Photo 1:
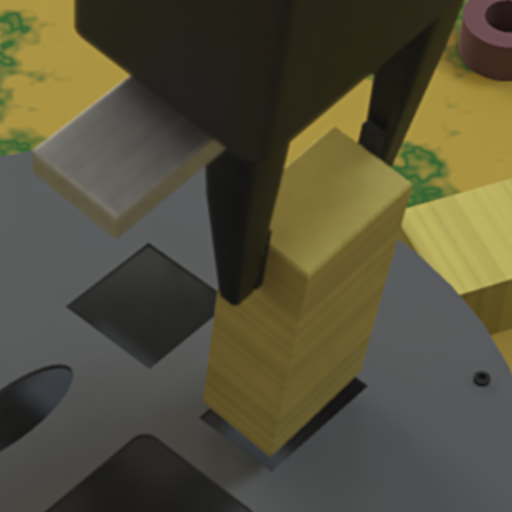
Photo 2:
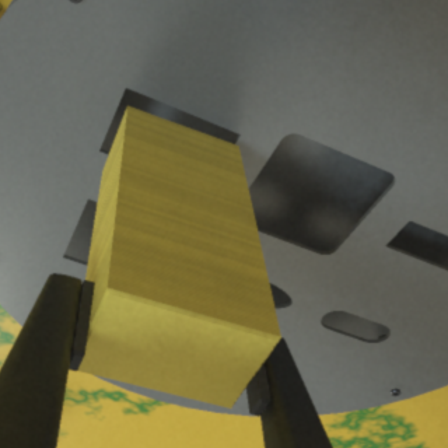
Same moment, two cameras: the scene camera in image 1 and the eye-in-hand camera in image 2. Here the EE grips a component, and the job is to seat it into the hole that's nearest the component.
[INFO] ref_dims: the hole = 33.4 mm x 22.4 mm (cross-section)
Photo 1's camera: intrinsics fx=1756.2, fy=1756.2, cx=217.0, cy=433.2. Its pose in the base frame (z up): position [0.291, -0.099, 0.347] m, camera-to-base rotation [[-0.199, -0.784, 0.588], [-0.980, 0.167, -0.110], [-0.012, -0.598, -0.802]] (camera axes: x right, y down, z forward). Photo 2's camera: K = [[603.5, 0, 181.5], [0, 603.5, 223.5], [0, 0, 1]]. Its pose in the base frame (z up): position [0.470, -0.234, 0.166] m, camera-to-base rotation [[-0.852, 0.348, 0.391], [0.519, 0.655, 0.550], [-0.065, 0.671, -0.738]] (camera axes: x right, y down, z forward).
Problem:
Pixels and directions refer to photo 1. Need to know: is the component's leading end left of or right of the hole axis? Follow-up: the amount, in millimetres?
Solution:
Left, 0.6 mm

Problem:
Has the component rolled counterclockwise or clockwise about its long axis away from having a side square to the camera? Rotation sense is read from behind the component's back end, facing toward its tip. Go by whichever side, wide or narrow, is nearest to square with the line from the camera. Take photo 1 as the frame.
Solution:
Clockwise

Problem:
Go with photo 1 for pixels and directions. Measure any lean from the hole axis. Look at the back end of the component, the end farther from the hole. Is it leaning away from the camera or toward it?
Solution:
Toward it

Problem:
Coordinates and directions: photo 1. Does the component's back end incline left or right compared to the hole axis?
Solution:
Right
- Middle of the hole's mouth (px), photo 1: [284, 401]
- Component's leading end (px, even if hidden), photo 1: [282, 387]
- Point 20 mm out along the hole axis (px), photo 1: [285, 346]
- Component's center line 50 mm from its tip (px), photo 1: [308, 261]
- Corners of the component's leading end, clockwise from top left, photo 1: [206, 402], [293, 322], [356, 372], [269, 455]
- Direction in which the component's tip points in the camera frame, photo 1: [-0.07, 0.49, 0.87]
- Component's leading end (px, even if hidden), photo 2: [170, 157]
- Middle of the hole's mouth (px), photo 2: [168, 143]
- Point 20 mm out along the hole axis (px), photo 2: [162, 188]
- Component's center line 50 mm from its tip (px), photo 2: [172, 277]
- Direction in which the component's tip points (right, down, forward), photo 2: [-0.03, -0.58, 0.82]
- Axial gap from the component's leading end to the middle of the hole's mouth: 6.2 mm
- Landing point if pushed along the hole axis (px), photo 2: [171, 144]
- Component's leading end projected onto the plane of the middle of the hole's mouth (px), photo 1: [281, 404]

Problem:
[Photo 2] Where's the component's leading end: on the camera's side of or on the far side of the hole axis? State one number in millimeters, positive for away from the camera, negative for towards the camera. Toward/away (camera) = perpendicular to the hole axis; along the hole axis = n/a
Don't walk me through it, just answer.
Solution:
0.2

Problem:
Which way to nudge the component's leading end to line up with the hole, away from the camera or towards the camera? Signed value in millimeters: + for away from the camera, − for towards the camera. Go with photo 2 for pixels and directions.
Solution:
-0.2
